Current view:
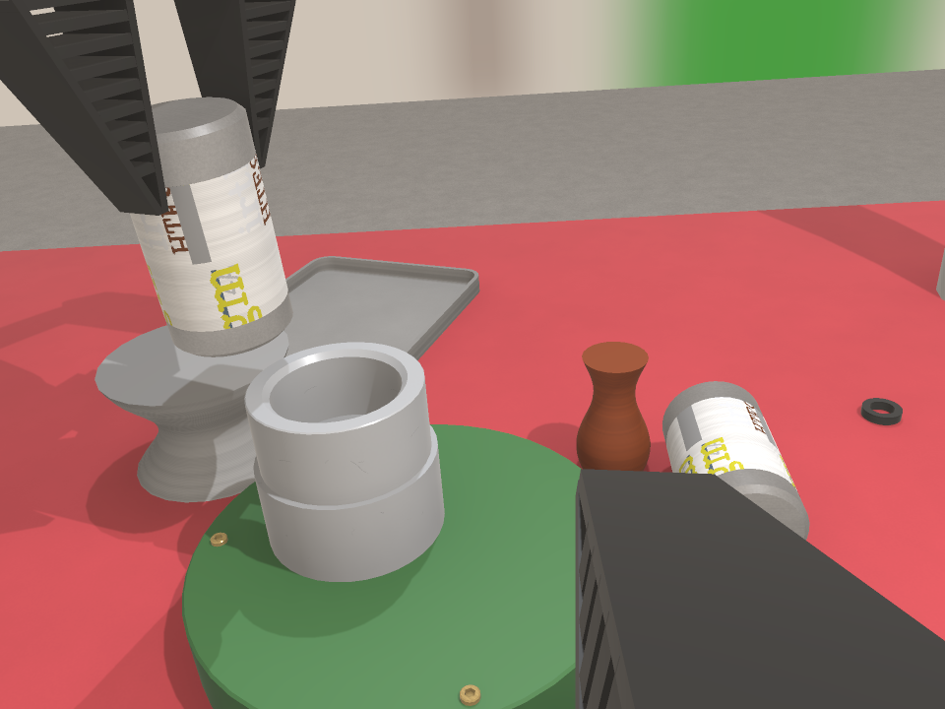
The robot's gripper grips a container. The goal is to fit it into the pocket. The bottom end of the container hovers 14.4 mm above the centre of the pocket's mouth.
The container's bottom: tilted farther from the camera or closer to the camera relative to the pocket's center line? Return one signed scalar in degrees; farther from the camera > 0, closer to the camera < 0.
4
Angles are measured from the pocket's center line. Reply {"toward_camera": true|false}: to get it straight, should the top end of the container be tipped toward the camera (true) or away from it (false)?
{"toward_camera": false}
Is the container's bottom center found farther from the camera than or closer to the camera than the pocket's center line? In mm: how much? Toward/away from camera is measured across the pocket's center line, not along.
farther, 23.0 mm
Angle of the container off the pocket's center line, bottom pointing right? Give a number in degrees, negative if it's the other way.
2
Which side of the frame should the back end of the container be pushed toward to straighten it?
Right
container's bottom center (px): x=234, y=328
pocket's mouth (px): x=335, y=383
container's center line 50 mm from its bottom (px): x=193, y=181
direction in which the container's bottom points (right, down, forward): [0.09, 0.84, 0.53]
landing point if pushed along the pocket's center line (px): x=243, y=366
